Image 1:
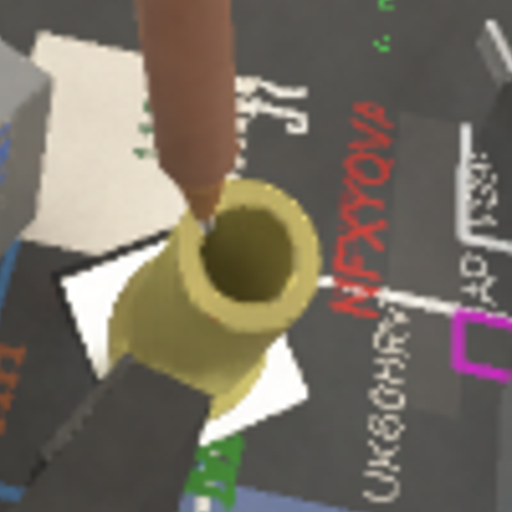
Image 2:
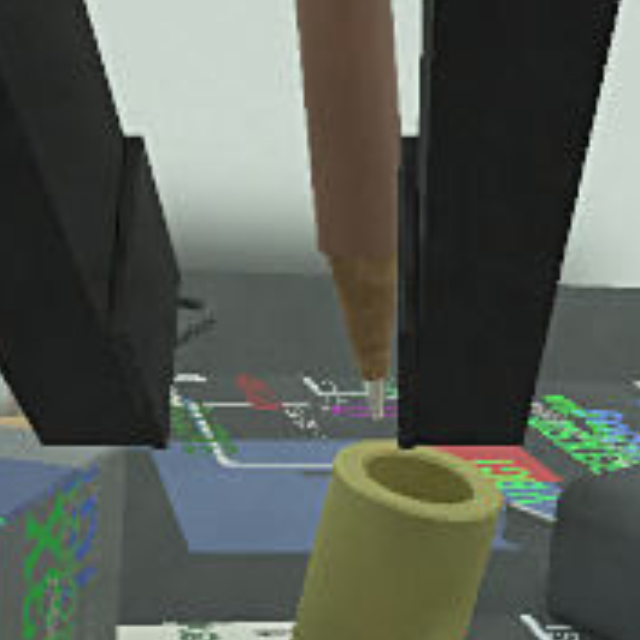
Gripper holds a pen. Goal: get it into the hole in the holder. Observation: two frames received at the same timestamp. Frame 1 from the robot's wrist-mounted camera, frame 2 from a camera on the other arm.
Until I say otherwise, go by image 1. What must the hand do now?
Tilt the pen's back end 16 degrees right and 7 degrees toward the bottom of the picture, pivoting on its leading end. Shift the pen 7 mm right. Then push it straight in.
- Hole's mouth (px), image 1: [248, 253]
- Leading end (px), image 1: [206, 231]
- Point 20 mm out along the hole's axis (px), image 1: [291, 196]
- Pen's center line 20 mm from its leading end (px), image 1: [197, 146]
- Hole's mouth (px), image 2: [420, 476]
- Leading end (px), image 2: [377, 418]
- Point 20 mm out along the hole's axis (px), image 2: [465, 309]
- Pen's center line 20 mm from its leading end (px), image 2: [362, 238]
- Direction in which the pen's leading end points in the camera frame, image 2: [0.07, 0.95, 0.31]
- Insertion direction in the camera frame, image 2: [-0.23, 0.92, 0.30]
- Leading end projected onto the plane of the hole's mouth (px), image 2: [363, 474]
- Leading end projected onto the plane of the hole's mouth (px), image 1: [194, 249]
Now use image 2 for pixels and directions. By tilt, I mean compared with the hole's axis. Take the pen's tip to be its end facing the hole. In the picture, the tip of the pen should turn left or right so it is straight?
left
